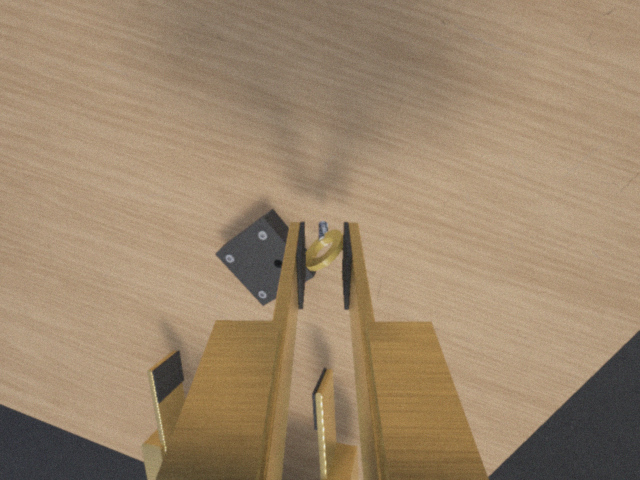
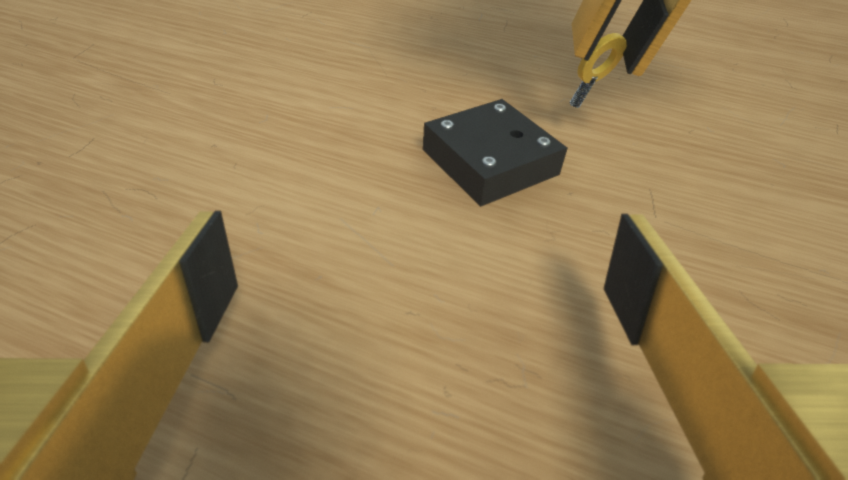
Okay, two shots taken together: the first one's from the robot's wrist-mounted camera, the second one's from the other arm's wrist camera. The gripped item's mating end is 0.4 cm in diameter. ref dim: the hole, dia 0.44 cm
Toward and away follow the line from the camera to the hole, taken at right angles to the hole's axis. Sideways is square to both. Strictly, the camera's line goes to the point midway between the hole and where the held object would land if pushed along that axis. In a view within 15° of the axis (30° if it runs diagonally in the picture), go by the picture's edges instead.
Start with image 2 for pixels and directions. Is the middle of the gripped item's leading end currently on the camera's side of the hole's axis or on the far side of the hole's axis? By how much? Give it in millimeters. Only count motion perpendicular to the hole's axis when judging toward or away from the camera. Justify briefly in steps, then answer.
Image 2: tip at (574, 104), hole at (516, 134)
Image 1: tip at (323, 224), hole at (278, 263)
Let g be the gap along the axis, d the offset away from image 2's camera, and s the offset to the right in image 2
s ≈ 16.3 mm
In image 2 it looks 13.2 mm out along the axis: 0.84 g + 0.54 d - 0.03 s = 13.2
In image 1 it looks -22.6 mm out along the axis: 0.6 g - 0.75 d - 0.28 s = -22.6
Solving: g = 0.6 mm, d = 24.5 mm
Final answer: Far side, 24.5 mm
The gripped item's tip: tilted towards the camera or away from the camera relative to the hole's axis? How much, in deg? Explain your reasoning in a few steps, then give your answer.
Tip at (574, 104)
20 mm back along its center line: (604, 54)
If it were straight, that would be at (590, 49)
The difference has a component of 0.7 px towards the camera
At about 1.33 px/mm, that's 0.7 / 1.33 = 0.5 mm
Its back end leans asin(0.5 / 20) = 1° that way, so its tip points away from the camera
Final answer: Away, 1°
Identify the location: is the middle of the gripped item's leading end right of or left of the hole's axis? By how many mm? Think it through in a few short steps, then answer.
Tip at (574, 104), hole at (516, 134)
Gap along the axis ≈ 0.5 mm
Pushed straight in, it lands at (574, 106)
Its miss has a component of 49.2 px right
Scale that way ≈ 3.01 px/mm
Offset = 49.2 / 3.01 = 16.3 mm
Final answer: Right, 16.3 mm
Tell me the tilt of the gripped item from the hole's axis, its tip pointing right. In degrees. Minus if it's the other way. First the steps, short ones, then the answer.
Tip at (574, 104)
20 mm back along its center line: (604, 54)
If it were straight, that would be at (590, 49)
The difference has a component of 15.3 px right
At about 3.2 px/mm, that's 15.3 / 3.2 = 4.8 mm
Its back end leans asin(4.8 / 20) = 14° that way, so its tip points left
Final answer: -14
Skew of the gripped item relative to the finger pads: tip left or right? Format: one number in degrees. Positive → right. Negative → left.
-1
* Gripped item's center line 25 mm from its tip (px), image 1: (324, 260)
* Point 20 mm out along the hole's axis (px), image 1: (261, 290)
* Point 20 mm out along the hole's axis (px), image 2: (528, 76)
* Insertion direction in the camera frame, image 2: [-0.04, 0.70, 0.71]
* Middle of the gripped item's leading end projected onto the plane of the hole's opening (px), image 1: (323, 224)
